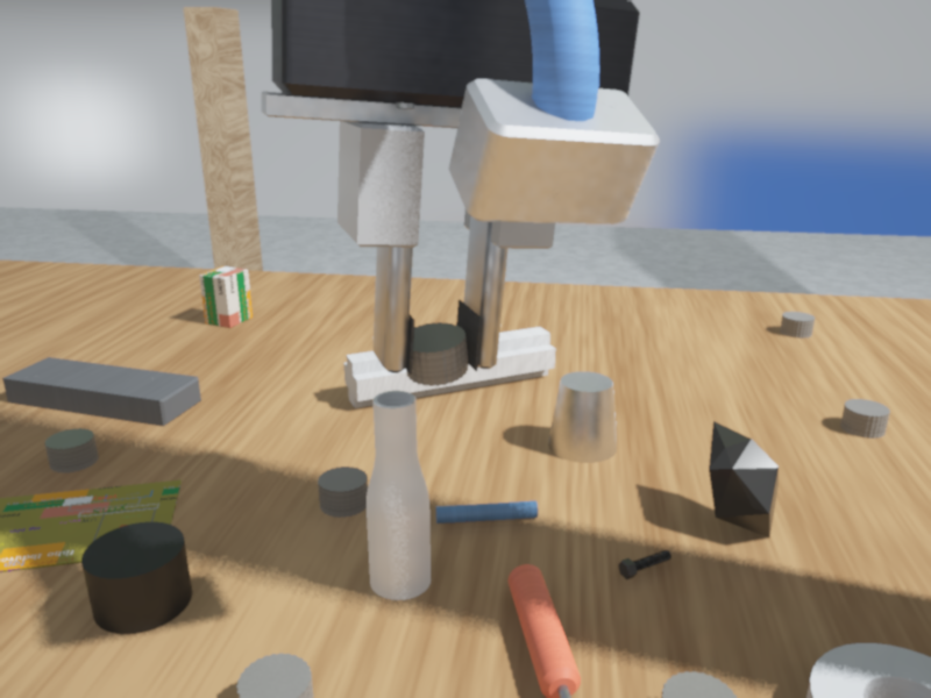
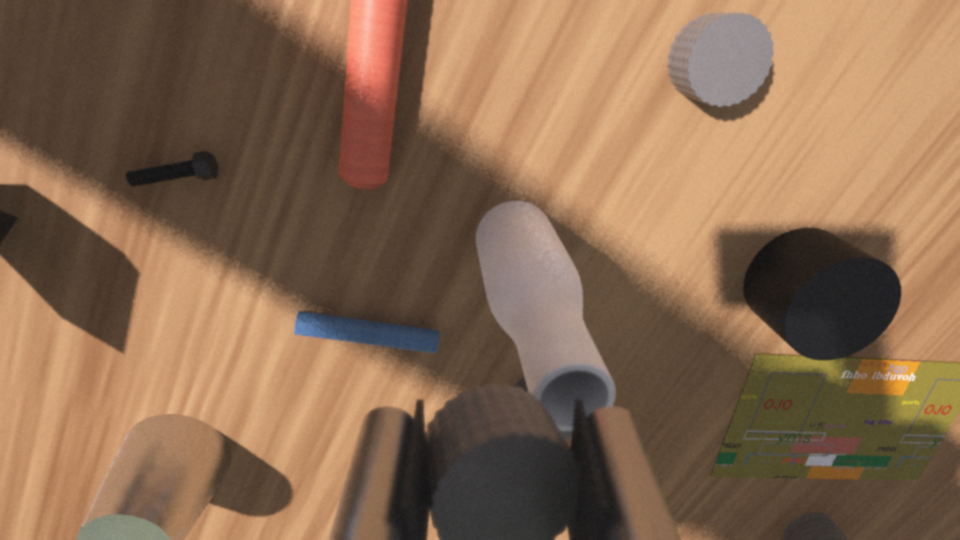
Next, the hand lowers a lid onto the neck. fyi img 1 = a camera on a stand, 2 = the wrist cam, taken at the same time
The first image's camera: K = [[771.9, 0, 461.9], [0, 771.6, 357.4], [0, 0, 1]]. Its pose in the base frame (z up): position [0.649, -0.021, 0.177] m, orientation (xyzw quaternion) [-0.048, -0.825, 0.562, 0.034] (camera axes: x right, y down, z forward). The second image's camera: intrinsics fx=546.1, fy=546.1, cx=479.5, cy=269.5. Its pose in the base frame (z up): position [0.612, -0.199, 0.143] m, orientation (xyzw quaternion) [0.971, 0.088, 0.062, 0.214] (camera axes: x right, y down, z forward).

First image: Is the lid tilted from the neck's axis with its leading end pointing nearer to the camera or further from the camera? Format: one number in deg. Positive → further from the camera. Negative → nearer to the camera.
8
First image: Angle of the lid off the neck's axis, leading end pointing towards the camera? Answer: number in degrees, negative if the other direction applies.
-8
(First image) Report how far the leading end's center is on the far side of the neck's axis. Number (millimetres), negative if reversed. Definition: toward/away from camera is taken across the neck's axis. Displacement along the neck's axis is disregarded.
4.7
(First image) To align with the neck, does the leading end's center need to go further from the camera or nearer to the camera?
nearer
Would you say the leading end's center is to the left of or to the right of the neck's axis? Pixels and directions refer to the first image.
right
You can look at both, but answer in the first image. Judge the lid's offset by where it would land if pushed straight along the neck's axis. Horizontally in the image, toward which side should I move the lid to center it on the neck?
The left.
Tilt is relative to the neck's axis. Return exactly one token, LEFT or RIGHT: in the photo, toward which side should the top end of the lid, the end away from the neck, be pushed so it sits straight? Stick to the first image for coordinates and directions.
RIGHT
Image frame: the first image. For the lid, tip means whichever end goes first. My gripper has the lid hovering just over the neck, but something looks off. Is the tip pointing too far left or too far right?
Too far right.
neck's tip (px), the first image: [394, 398]
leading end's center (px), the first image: [437, 369]
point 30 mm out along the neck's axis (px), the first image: [391, 311]
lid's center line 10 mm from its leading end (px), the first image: [434, 343]
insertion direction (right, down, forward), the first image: [0.00, 0.93, 0.37]
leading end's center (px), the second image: [488, 443]
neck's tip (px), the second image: [574, 399]
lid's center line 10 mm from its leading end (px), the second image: [505, 489]
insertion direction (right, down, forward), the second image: [-0.08, -0.43, 0.90]
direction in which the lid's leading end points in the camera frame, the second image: [-0.20, -0.32, 0.93]
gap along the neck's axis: 8.0 mm
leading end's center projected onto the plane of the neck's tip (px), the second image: [484, 409]
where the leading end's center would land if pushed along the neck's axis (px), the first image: [437, 391]
